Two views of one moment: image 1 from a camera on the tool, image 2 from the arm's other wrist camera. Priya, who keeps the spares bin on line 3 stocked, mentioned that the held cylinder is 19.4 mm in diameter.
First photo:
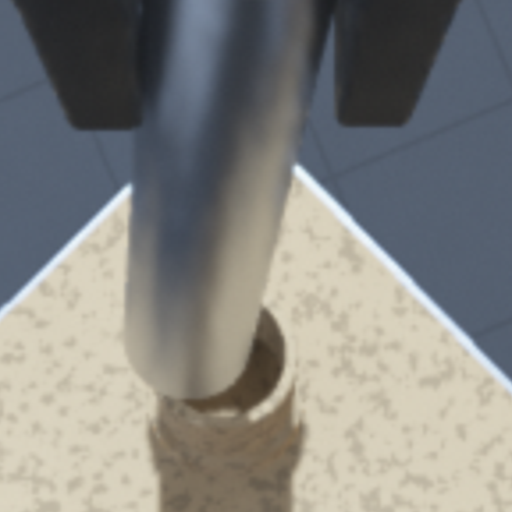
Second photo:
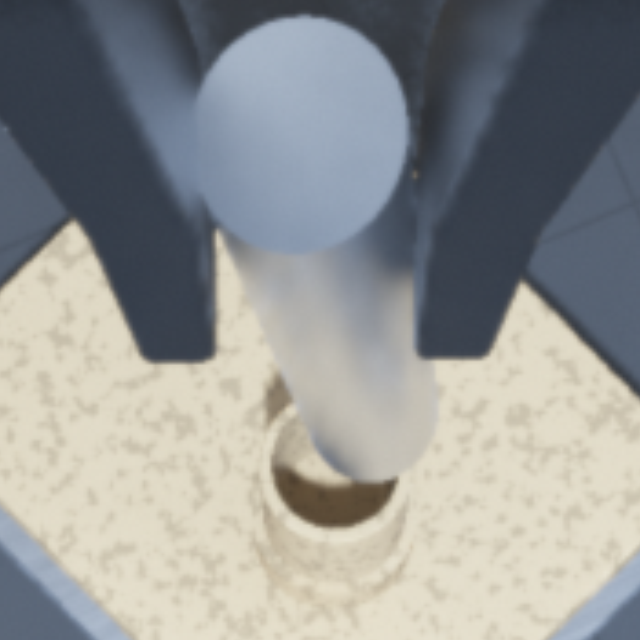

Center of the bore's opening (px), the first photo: x=223, y=354
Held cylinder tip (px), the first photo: x=186, y=339
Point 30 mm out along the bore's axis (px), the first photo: x=220, y=289
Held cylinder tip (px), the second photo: x=372, y=413
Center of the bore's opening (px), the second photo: x=335, y=465
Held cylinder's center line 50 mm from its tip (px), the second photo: x=339, y=289
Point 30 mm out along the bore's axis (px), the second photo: x=337, y=374
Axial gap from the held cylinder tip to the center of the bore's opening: 0.0138 m
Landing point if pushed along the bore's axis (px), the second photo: x=369, y=452
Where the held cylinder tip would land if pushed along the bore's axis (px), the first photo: x=190, y=366
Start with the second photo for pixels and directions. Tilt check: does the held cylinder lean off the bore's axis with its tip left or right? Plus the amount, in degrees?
Right, 6°
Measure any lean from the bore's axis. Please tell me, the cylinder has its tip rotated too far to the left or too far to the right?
Too far to the right.
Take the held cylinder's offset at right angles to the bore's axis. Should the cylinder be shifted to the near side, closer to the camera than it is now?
Yes
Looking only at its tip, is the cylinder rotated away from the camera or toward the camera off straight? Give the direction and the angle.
Away from the camera, 9°
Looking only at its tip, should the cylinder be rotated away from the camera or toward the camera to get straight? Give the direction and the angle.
Toward the camera, 9°
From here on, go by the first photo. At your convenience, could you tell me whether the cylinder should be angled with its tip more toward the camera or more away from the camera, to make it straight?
Away
